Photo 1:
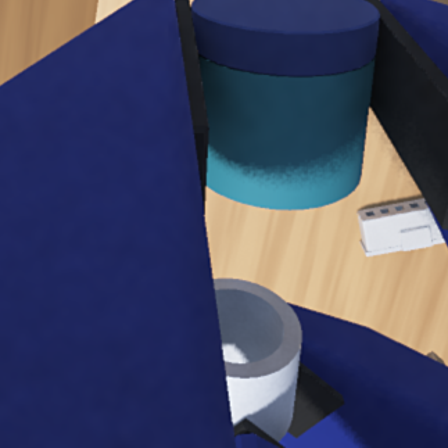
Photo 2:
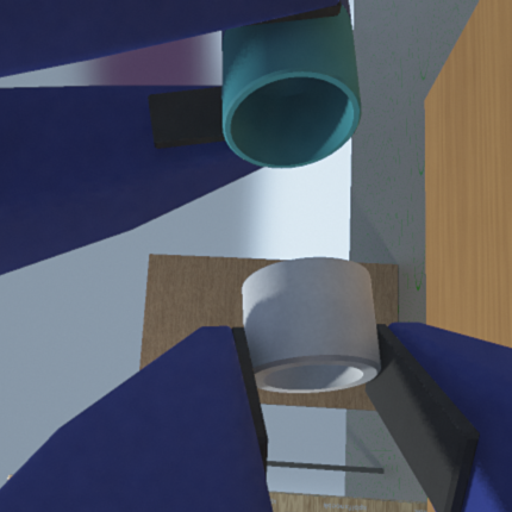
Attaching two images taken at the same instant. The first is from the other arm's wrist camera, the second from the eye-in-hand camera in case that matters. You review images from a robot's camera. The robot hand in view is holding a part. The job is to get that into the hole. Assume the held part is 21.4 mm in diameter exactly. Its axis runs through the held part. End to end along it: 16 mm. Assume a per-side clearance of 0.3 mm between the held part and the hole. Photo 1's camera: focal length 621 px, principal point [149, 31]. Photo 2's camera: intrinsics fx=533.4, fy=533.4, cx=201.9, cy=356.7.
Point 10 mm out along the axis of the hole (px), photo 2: [293, 172]
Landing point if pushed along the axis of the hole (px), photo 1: [242, 158]
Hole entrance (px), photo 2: [290, 125]
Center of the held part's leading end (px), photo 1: [234, 323]
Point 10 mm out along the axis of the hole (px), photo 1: [268, 222]
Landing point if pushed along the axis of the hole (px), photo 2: [295, 141]
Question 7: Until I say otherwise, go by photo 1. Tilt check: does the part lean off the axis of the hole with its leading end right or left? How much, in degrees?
1 degree right
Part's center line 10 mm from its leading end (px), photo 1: [230, 371]
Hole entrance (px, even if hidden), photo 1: [272, 163]
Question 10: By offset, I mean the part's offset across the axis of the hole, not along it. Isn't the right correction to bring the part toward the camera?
Yes
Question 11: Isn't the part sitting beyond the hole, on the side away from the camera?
Yes
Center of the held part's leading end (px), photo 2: [305, 286]
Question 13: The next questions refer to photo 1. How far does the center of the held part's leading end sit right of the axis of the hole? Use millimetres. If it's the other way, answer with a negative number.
-4
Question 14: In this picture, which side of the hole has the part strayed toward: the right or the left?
It has strayed toward the left.
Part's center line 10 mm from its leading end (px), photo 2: [309, 341]
